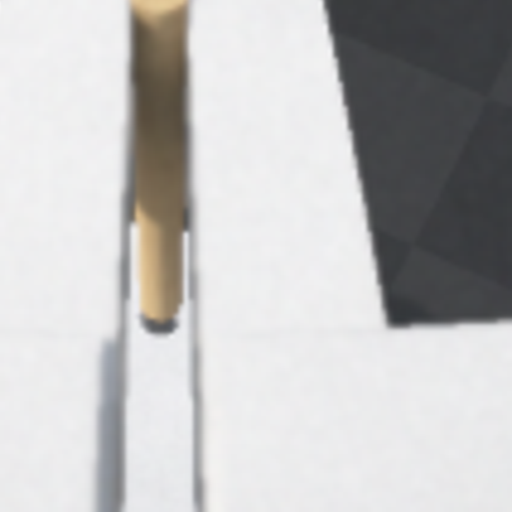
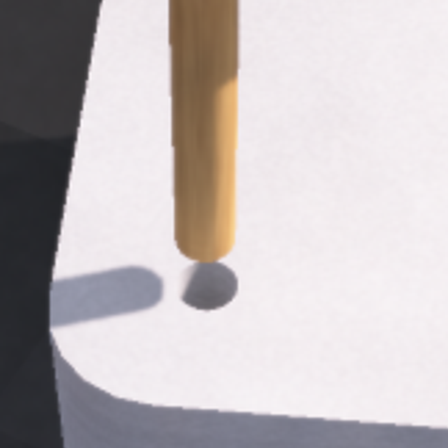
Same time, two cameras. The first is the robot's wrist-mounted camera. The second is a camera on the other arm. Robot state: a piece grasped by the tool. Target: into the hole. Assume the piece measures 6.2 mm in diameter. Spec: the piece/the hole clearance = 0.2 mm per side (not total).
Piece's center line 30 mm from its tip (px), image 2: (204, 37)

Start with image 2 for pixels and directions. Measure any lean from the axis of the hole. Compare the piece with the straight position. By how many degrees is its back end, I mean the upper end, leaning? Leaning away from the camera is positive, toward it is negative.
-3.5°

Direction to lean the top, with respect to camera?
Away from the camera.
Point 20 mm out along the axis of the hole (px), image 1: (160, 251)
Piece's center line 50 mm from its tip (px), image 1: (159, 69)
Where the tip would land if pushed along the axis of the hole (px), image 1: (161, 321)
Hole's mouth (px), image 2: (206, 285)
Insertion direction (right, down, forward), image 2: [0.06, 0.50, 0.87]
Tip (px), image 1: (161, 302)

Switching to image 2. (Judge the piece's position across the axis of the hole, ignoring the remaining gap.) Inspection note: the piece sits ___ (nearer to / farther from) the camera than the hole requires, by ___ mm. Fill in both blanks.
Farther from, 1 mm

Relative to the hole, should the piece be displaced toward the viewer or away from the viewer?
Toward the viewer
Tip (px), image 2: (205, 237)
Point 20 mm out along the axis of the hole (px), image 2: (205, 155)
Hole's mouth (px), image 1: (160, 316)
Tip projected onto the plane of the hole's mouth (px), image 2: (205, 278)

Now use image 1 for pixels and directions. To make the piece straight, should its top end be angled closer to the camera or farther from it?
It should be angled closer to the camera.

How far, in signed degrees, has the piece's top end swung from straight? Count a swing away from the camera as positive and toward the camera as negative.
+3.5°
